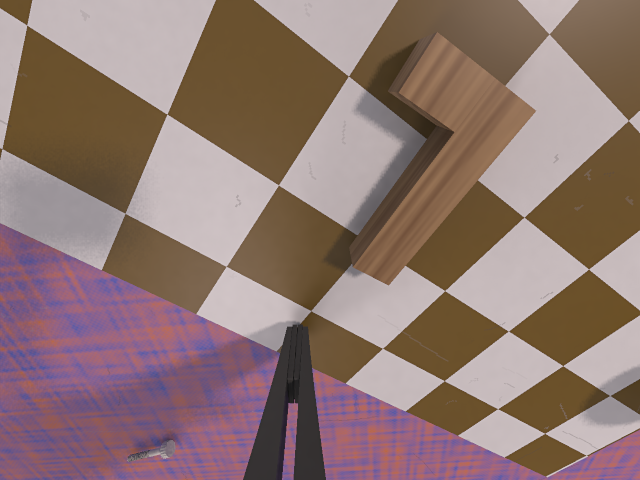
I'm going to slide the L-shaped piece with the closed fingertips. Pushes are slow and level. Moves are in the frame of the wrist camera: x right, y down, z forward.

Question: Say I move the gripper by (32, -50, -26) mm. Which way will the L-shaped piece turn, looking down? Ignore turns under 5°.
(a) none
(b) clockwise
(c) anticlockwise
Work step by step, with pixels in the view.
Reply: The push goes from (298, 335) to (372, 235).
In the view, it goes mostly up.
The center of mass is at (428, 170). Projected to the push's height, it's at (425, 167).
The push's line passes through the center of mass.
Pushing up, through the center of mass, slides it with almost no turn.
Answer: a

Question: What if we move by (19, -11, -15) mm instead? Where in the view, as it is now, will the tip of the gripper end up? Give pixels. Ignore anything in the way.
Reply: (337, 321)

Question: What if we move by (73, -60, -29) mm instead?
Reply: (475, 208)
